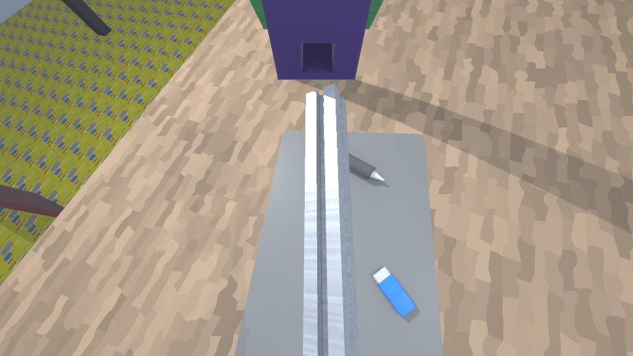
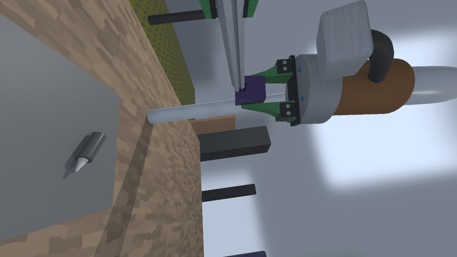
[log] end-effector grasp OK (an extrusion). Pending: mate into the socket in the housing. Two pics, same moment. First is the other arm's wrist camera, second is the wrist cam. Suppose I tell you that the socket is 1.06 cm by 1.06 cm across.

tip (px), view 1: x=326, y=98
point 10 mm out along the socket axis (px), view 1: x=317, y=82
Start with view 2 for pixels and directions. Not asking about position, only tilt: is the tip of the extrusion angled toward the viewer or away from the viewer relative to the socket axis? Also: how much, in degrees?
away, 1°
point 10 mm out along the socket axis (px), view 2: x=244, y=83
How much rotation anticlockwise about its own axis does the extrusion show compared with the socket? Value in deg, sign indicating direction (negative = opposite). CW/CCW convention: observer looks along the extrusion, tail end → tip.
27
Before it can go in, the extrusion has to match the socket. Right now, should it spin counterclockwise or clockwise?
clockwise
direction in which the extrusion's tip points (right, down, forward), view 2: [0.10, 0.14, 0.99]
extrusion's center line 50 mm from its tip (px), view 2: x=235, y=58
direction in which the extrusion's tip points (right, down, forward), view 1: [-0.01, -0.95, 0.30]
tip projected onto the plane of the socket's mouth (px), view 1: x=325, y=76
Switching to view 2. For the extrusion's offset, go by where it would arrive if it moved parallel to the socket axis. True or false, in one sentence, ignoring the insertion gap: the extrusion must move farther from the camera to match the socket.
True, it must move farther from the camera.
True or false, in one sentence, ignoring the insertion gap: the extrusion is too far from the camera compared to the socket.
False, it is not too far from the camera.
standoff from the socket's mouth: 0.0099 m
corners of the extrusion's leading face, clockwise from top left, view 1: x=305, y=93, x=334, y=83, x=345, y=102, x=319, y=110
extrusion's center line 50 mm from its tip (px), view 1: x=330, y=258
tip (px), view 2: x=238, y=86
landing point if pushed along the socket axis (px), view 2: x=237, y=89
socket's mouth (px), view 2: x=243, y=87
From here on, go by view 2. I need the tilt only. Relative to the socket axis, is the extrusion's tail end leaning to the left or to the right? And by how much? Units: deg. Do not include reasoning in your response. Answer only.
left, 5°
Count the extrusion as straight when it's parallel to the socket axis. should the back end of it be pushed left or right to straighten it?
right
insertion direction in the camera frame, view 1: [0.00, -0.93, 0.38]
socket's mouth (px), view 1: x=317, y=59
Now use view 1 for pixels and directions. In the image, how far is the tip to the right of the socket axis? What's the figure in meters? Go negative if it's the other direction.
0.0027
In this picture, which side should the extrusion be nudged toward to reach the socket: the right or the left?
It should be nudged toward the left.
